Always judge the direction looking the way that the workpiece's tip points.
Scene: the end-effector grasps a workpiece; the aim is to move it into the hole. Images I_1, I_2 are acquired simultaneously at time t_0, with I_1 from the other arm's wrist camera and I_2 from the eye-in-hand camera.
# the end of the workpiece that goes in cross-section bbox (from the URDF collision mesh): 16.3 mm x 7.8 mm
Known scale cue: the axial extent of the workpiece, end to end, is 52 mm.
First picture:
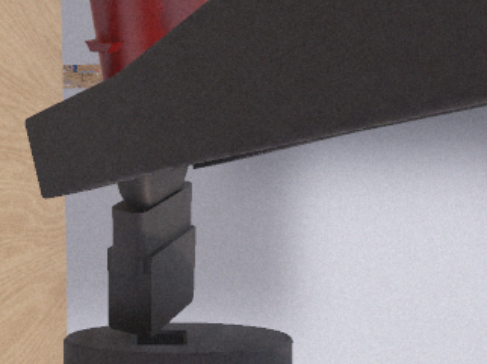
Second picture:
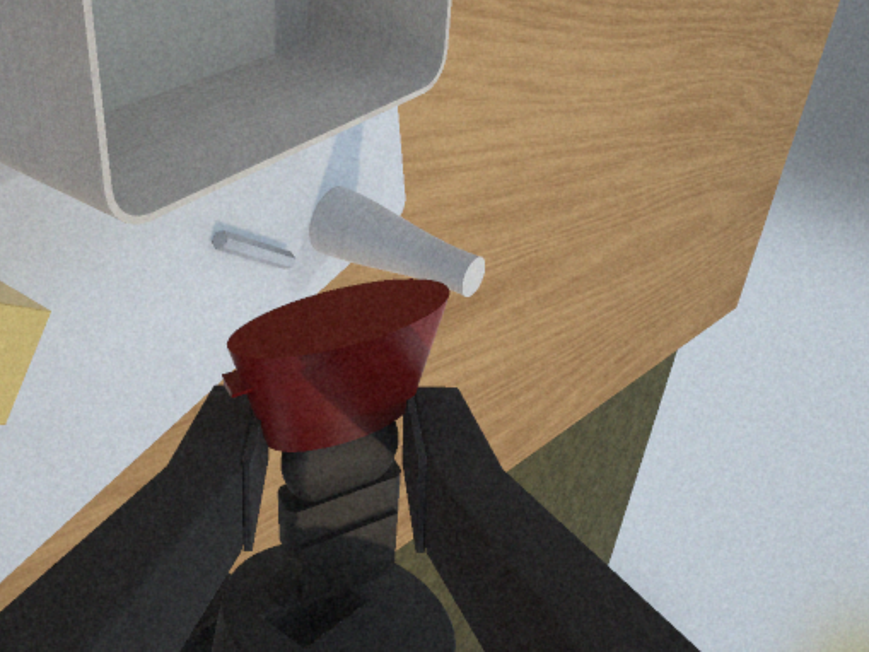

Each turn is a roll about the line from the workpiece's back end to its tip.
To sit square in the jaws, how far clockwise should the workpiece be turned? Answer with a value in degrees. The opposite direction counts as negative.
26
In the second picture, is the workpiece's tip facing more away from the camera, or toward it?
away
